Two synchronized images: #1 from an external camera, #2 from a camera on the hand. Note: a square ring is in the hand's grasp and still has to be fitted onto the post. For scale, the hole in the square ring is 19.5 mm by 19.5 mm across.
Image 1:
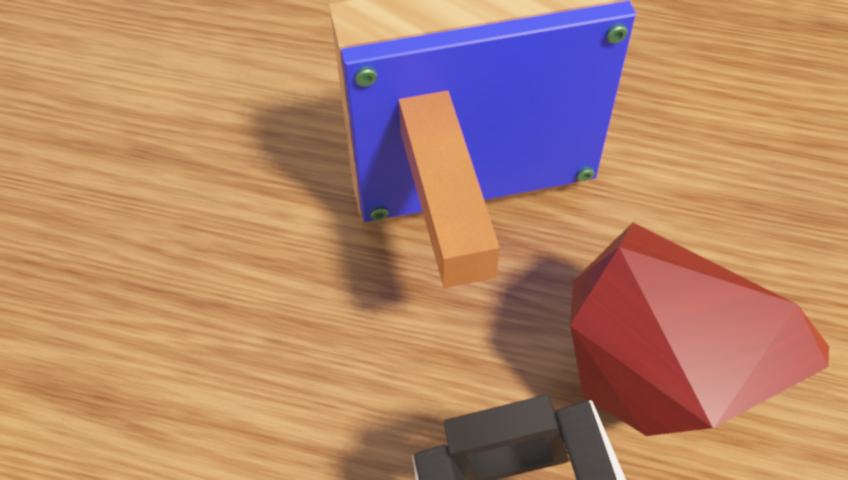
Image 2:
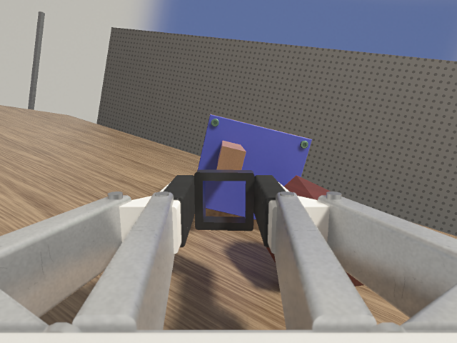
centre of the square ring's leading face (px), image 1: (504, 425)
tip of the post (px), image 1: (471, 268)
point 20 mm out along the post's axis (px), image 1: (490, 332)
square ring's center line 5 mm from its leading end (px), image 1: (508, 443)
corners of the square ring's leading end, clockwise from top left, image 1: (441, 419), (548, 393), (561, 430), (464, 453)
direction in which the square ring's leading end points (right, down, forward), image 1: [-0.16, -0.82, 0.56]
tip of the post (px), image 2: (231, 160)
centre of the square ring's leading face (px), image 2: (225, 197)
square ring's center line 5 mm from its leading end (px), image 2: (224, 199)
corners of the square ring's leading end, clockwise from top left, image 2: (197, 169), (253, 169), (252, 224), (198, 223)
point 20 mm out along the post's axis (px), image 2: (232, 165)
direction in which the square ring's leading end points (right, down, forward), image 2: [0.06, -0.17, 0.98]
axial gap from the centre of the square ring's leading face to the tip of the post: 40.1 mm
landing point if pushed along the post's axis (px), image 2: (224, 180)
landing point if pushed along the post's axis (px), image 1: (466, 294)

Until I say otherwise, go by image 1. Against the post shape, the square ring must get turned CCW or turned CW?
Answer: CW

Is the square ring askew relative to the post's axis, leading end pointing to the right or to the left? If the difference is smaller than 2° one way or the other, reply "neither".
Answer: right

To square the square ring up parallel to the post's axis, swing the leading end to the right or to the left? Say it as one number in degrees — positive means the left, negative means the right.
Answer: 3.6

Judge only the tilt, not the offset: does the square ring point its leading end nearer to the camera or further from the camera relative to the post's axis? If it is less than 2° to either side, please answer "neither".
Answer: neither

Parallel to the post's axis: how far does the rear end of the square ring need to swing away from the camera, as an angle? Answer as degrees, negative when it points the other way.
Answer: 0.7

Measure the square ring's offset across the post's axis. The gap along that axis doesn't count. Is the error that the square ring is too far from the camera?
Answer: Yes
